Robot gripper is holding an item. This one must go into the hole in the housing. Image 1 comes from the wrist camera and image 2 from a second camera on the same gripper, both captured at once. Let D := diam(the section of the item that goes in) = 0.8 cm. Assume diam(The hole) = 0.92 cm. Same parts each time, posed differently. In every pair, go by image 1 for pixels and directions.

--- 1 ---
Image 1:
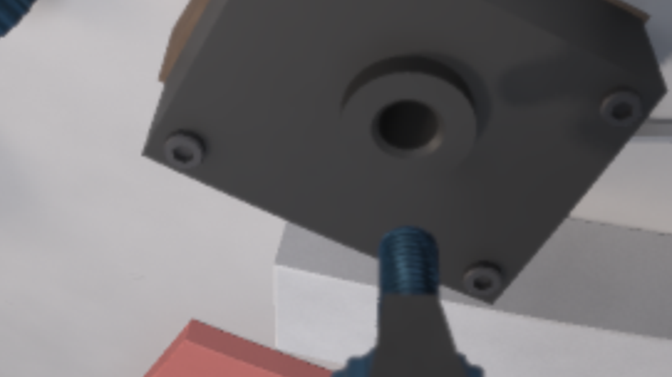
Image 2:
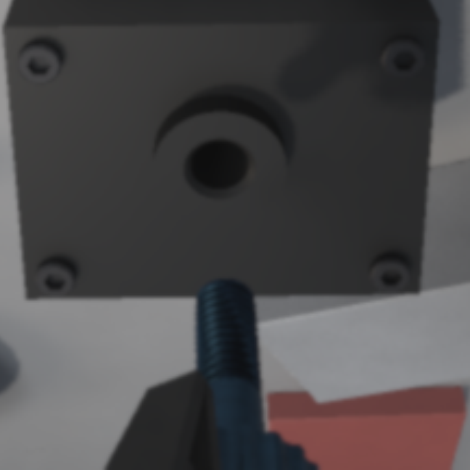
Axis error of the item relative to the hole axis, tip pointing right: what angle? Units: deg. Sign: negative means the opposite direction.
0
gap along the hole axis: 26.6 mm

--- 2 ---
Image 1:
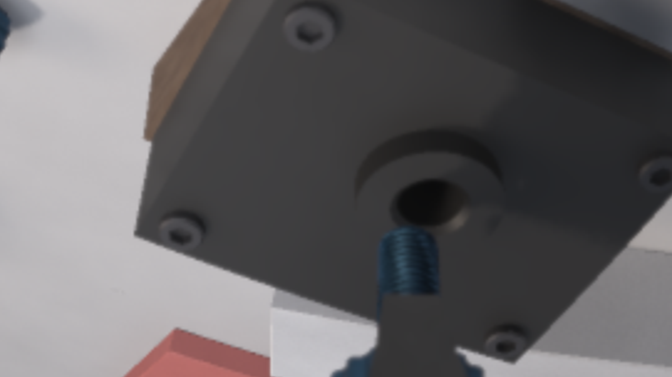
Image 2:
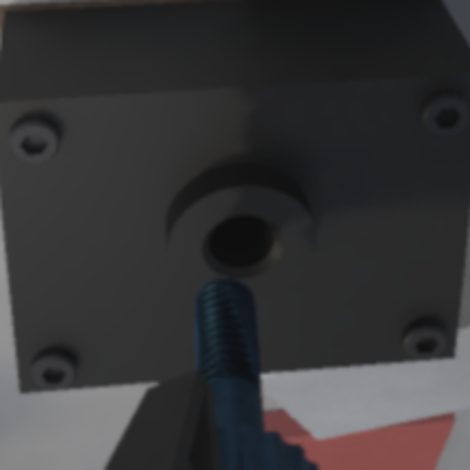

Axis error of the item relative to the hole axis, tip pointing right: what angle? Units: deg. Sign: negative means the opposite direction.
3
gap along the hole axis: 7.7 mm

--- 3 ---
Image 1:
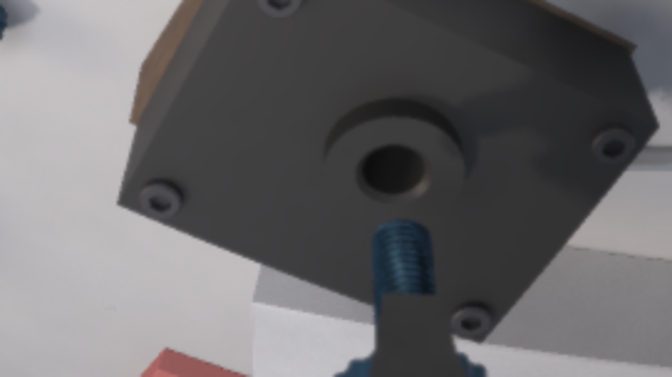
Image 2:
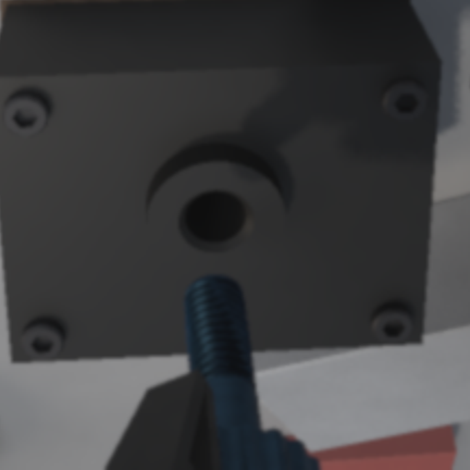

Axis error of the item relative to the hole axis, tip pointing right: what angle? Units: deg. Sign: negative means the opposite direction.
0
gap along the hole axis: 18.3 mm
